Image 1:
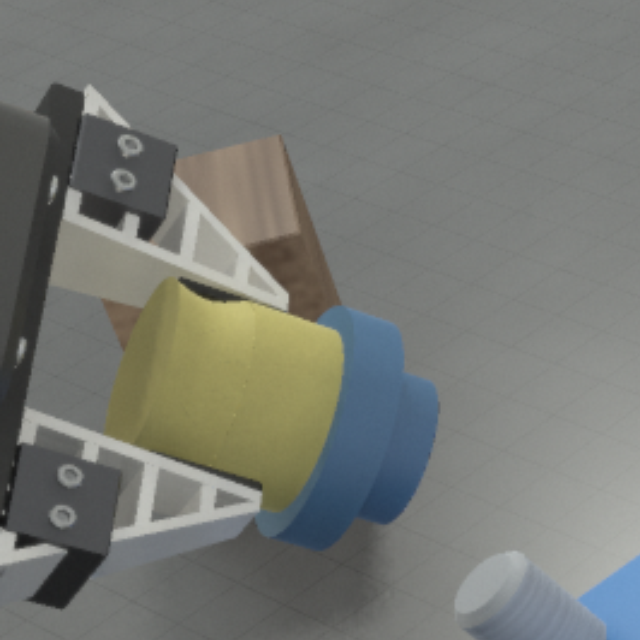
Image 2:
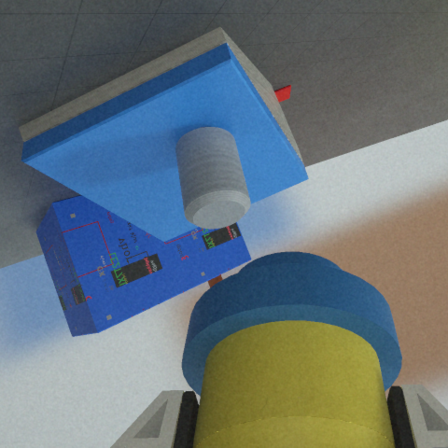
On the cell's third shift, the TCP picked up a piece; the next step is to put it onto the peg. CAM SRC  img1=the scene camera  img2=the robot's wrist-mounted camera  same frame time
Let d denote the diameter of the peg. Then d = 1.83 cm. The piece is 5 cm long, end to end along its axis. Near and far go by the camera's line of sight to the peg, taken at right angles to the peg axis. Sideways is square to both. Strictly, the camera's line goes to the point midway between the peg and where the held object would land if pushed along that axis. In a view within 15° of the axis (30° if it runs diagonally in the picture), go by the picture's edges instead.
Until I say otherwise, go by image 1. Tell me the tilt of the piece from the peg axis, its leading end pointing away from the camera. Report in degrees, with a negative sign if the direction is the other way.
-4
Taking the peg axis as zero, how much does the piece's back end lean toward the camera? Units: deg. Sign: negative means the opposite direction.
-4
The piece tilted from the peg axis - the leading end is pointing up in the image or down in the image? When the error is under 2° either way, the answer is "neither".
Up
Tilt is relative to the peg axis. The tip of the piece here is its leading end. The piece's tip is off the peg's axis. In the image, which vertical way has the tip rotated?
Up
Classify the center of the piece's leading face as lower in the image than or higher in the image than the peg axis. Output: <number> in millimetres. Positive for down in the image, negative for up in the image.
-9.6
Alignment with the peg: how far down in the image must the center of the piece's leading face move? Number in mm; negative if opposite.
9.6
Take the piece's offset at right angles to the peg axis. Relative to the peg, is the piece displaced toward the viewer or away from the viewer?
Away from the viewer
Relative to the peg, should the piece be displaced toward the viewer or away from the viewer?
Toward the viewer
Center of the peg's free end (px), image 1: (483, 583)
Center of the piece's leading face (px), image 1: (405, 452)
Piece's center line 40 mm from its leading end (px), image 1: (194, 386)
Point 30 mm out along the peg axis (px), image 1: (368, 488)
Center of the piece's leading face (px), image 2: (290, 291)
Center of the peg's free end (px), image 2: (219, 215)
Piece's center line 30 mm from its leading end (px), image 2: (293, 424)
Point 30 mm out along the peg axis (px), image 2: (241, 324)
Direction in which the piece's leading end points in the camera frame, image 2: [-0.02, -0.59, 0.81]
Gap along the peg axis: 25.5 mm
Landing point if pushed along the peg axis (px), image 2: (266, 204)
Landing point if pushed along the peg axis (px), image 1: (500, 532)
